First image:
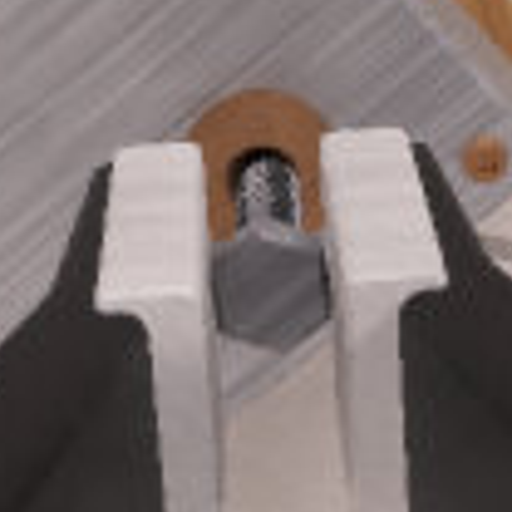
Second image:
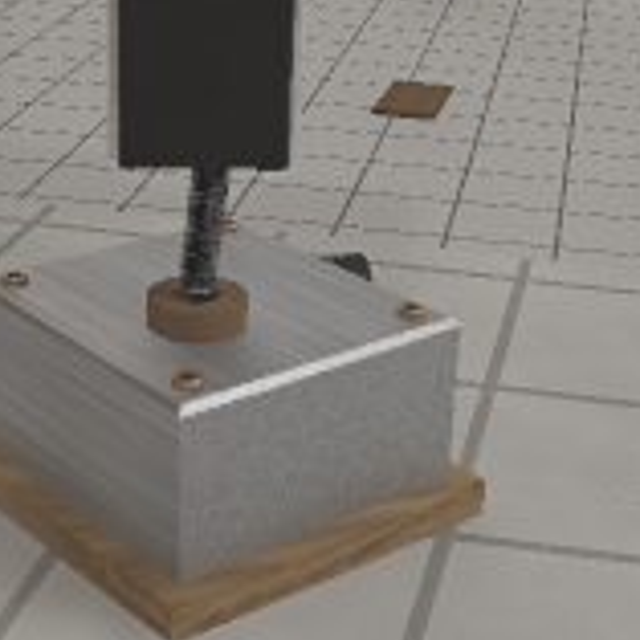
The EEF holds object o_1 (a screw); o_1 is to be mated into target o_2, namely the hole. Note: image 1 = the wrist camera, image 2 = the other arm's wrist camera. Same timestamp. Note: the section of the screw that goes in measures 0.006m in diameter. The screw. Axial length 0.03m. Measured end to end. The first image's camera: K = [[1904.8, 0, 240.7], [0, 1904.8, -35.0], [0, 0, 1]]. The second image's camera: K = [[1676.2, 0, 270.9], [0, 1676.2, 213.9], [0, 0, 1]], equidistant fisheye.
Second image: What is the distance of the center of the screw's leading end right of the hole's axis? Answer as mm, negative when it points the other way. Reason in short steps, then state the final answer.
Tip at (195, 285), hole at (197, 293)
Gap along the axis ≈ 1.5 mm
Pushed straight in, it lands at (195, 295)
Its miss has a component of 1.5 px left
Scale that way ≈ 6.72 px/mm
Offset = 1.5 / 6.72 = 0.2 mm
Answer: -0.2

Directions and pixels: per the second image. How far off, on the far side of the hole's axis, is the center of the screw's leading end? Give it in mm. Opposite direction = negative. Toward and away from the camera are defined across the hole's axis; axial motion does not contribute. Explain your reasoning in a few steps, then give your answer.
The second image: tip at (195, 285), hole at (197, 293)
The first image: tip at (269, 188), hole at (262, 181)
Let g be the gap along the axis, d the offset away from the second image's camera, and s the offset to the right in the second image
s ≈ -0.2 mm
In the second image it looks 1.1 mm out along the axis: 0.92 g + 0.38 d = 1.1
In the first image it looks 0.6 mm across the axis (right is positive): -1.0 d = 0.6
Solving: g = 1.4 mm, d = -0.6 mm
Answer: -0.6

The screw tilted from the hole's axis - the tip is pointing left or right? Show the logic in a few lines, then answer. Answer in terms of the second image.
Tip at (195, 285)
10 mm back along its center line: (204, 222)
If it were straight, that would be at (196, 222)
The difference has a component of 7.5 px right
At about 6.84 px/mm, that's 7.5 / 6.84 = 1.1 mm
Its tail end leans asin(1.1 / 10) = 6° that way, so its tip points left
Answer: left
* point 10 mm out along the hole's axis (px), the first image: (265, 223)
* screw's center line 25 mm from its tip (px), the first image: (270, 274)
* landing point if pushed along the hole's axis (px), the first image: (268, 183)

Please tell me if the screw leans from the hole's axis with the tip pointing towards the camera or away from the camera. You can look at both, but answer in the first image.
away

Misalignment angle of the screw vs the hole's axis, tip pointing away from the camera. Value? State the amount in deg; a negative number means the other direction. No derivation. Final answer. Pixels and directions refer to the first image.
6
